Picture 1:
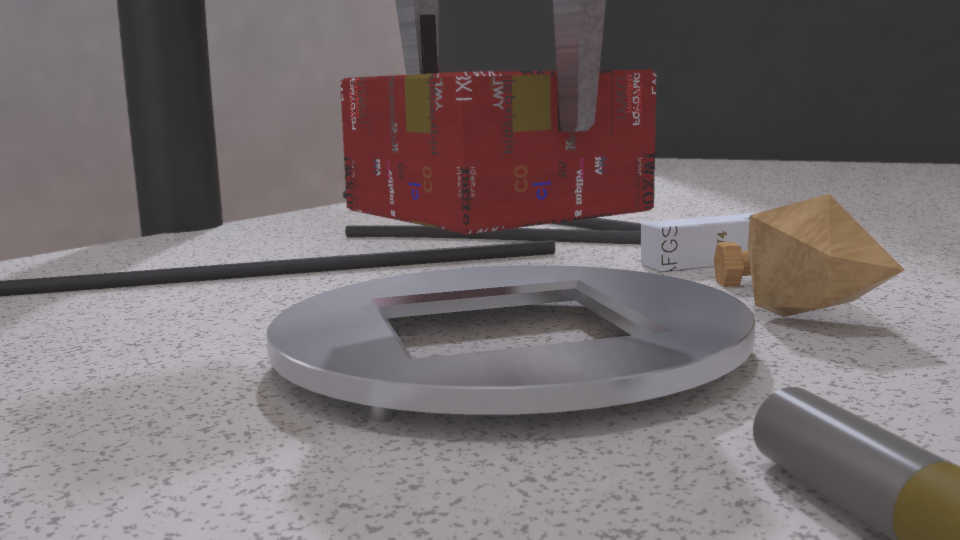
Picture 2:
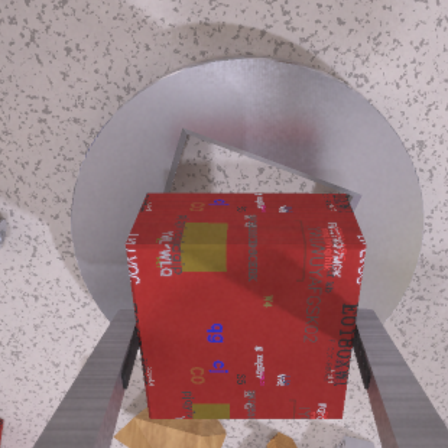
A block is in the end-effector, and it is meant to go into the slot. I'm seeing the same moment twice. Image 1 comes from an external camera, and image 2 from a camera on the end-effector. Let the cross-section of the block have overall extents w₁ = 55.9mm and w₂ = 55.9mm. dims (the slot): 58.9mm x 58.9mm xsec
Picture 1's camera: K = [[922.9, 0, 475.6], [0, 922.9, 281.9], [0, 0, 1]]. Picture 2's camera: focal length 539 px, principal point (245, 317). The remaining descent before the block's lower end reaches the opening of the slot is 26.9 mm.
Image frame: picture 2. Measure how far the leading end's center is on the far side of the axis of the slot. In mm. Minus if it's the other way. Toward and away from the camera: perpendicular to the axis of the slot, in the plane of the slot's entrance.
-1.5
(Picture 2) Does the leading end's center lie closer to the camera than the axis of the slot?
yes
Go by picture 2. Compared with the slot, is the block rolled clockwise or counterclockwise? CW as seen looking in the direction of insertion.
counterclockwise
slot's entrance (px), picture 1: (507, 313)
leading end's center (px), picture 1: (495, 210)
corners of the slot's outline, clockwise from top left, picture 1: (378, 299), (574, 281), (660, 329), (416, 355)
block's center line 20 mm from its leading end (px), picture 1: (494, 131)
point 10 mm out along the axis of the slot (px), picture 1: (505, 275)
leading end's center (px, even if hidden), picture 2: (246, 278)
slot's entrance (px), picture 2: (242, 245)
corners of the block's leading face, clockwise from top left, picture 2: (150, 194), (341, 195), (326, 347), (166, 347)
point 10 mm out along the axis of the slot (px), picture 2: (241, 257)
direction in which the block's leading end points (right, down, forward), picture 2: [0.00, -0.56, 0.83]
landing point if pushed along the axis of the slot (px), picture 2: (246, 241)
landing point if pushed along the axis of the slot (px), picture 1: (499, 313)
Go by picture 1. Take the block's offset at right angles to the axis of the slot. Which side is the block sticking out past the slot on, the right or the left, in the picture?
left
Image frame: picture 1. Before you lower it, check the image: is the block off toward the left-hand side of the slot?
Yes
